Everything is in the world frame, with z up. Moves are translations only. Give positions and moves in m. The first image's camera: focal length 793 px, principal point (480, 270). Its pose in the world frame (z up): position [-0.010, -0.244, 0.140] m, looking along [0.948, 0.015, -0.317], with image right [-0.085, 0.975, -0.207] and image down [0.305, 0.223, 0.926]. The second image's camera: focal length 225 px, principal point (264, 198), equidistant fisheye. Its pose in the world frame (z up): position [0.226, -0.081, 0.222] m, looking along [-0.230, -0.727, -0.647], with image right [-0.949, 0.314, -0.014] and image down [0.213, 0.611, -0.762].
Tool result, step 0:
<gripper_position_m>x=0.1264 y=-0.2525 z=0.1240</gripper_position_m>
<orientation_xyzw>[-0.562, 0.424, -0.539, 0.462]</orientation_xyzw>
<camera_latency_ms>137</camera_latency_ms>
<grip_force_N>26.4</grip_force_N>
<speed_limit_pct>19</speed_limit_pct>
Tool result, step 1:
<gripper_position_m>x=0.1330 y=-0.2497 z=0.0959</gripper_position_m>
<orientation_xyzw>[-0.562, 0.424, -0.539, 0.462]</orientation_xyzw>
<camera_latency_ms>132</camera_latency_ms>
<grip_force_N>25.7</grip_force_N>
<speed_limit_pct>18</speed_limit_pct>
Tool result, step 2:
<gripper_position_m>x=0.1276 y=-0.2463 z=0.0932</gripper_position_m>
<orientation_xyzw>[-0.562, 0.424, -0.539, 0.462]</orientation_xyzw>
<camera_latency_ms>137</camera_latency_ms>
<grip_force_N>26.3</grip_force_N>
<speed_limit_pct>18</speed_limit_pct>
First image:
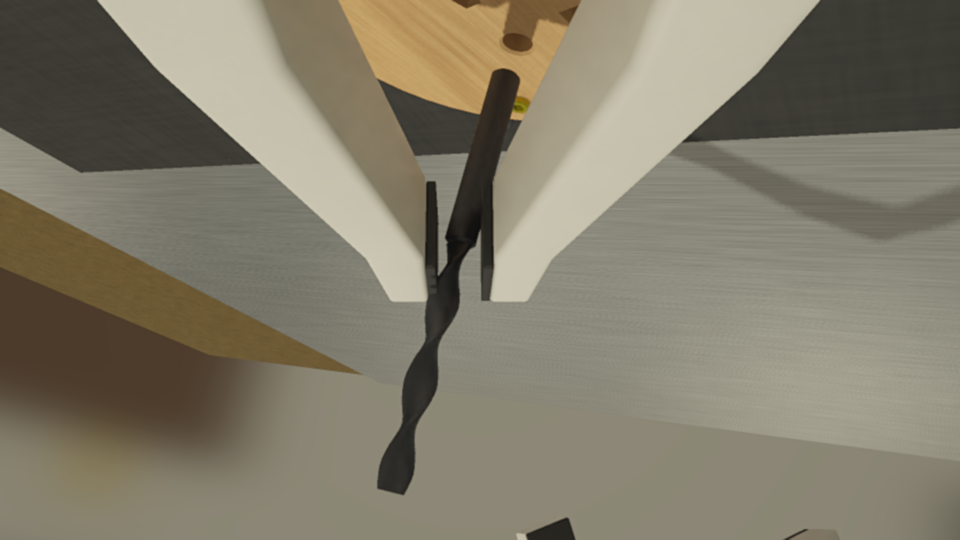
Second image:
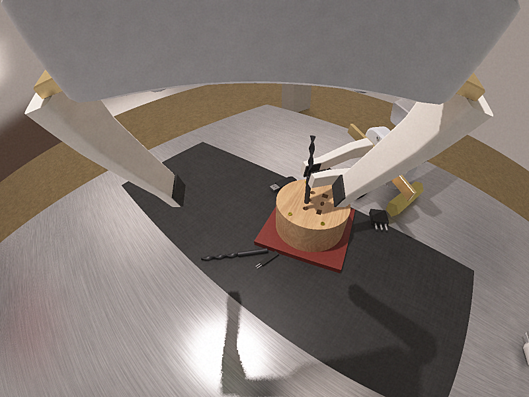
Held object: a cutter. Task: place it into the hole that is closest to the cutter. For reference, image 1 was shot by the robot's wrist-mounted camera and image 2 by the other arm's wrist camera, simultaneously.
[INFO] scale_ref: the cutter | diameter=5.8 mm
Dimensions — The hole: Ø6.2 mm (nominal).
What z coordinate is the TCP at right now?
0.0932 m
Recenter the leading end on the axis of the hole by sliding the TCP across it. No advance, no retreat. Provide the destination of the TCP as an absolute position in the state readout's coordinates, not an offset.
x=0.1282 y=-0.2457 z=0.0932
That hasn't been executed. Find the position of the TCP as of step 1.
x=0.1330 y=-0.2497 z=0.0959
